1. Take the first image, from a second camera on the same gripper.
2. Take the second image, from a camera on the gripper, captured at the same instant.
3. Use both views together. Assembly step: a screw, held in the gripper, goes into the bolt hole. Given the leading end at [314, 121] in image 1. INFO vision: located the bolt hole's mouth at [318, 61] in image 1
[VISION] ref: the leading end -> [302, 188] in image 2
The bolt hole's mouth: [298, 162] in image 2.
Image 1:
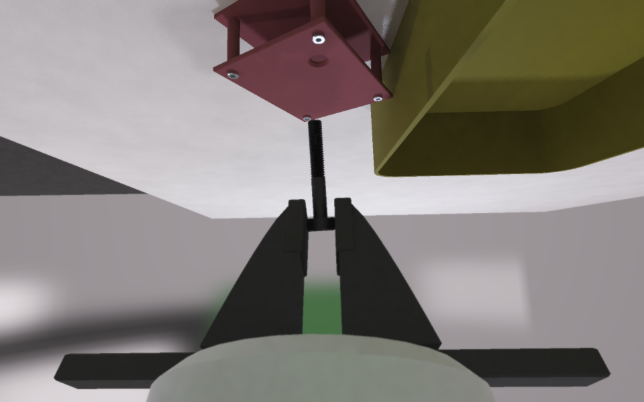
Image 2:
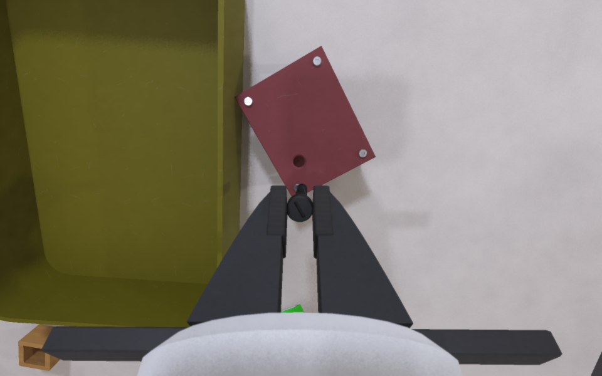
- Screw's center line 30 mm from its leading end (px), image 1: [320, 208]
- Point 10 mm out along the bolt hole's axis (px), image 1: [319, 85]
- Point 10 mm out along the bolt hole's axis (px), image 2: [298, 165]
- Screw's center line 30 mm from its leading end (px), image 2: [300, 204]
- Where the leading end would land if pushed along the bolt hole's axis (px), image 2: [301, 175]
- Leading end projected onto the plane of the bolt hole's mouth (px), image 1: [312, 48]

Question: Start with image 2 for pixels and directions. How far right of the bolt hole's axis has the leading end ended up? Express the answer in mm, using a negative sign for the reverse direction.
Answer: 2

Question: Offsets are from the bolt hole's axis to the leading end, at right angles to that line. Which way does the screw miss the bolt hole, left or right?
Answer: right

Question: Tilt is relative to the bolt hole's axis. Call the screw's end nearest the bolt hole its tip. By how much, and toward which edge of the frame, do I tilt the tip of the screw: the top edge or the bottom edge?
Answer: 3° toward the top edge

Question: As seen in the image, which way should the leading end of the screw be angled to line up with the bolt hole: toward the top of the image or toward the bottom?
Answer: top

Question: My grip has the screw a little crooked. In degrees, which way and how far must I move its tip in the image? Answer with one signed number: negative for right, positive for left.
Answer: 2°

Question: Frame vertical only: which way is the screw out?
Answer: Toward the bottom

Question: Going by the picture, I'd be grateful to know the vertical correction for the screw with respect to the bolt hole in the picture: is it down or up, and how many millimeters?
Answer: Up, 8 mm
